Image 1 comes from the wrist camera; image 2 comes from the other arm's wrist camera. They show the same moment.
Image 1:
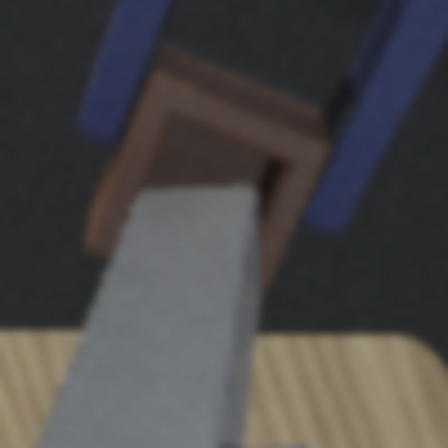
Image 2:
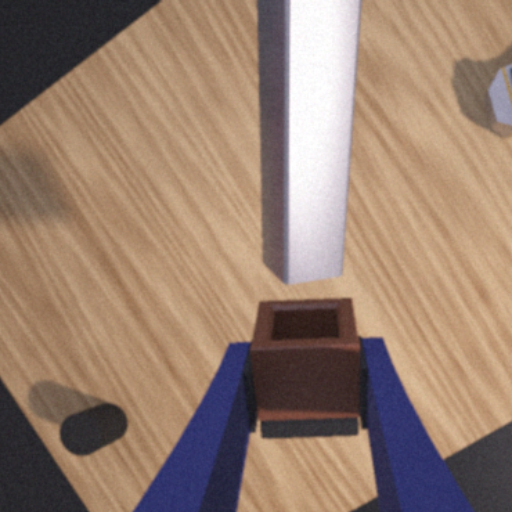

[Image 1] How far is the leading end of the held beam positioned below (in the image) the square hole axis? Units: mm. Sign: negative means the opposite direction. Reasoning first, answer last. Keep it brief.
Leading end at [199, 247], square hole at [206, 198]
Gap along the axis ≈ 12.5 mm
Pushed straight in, it lands at [198, 220]
Its miss has a component of 22.2 px down in the image
Scale that way ≈ 7.43 px/mm
Offset = 22.2 / 7.43 = 3.0 mm
So: 3.0
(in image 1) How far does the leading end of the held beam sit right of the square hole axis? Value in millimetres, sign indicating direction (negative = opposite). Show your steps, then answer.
Leading end at [199, 247], square hole at [206, 198]
Gap along the axis ≈ 12.5 mm
Pushed straight in, it lands at [198, 220]
Its miss has a component of 7.1 px left
Scale that way ≈ 7.51 px/mm
Offset = 7.1 / 7.51 = 0.9 mm
So: -0.9
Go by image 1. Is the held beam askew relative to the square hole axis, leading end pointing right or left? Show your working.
Leading end at [199, 247]
50 mm back along its center line: [168, 375]
If it were straight, that would be at [203, 388]
The difference has a component of 35.0 px left
At about 9.95 px/mm, that's 35.0 / 9.95 = 3.5 mm
Its back end leans asin(3.5 / 50) = 4° that way, so its leading end points right
So: right
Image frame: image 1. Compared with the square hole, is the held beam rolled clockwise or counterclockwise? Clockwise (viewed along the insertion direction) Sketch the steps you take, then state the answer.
Across its leading end, its midline runs from [140, 249] to [258, 245]
Matched to the square hole, that would run from [145, 224] to [253, 270]
So it's rolled about 25° counterclockwise
So: counterclockwise
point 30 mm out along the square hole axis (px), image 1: [209, 265]
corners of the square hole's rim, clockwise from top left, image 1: [173, 117], [287, 165], [238, 276], [126, 231]
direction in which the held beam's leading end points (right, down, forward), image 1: [0.10, -0.44, 0.89]
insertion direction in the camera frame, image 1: [0.03, -0.46, 0.89]
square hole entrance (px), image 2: [305, 320]
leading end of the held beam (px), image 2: [301, 268]
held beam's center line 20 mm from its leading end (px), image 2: [303, 181]
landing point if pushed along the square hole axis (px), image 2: [304, 314]
